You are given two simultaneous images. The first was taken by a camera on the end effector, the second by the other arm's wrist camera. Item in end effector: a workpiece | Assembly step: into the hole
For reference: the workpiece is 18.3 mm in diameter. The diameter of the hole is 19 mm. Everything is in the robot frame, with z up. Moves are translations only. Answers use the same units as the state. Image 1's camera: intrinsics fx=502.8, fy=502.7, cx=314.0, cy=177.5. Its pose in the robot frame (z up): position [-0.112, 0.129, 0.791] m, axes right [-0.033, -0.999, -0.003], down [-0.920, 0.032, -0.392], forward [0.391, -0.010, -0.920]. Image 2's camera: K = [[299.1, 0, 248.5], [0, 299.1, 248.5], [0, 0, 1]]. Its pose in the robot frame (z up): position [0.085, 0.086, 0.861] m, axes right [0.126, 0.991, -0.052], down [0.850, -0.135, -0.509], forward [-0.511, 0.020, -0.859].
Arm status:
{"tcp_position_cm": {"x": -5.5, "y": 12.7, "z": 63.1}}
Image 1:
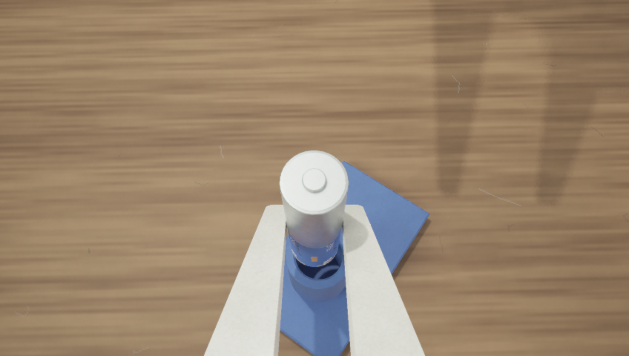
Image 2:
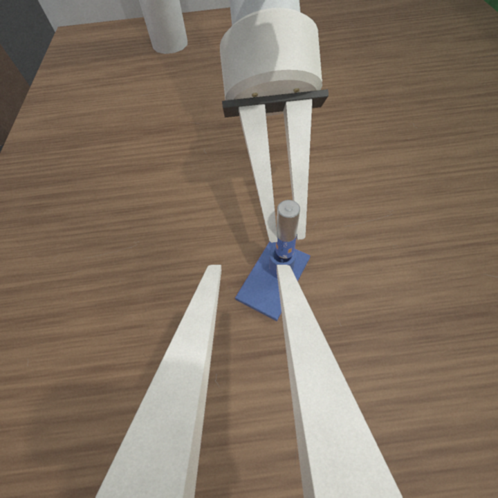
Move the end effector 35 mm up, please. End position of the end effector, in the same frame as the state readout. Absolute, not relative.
{"x": -5.5, "y": 12.7, "z": 66.6}
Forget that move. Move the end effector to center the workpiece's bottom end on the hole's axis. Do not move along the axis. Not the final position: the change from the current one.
{"x": -0.2, "y": -0.2, "z": 0.0}
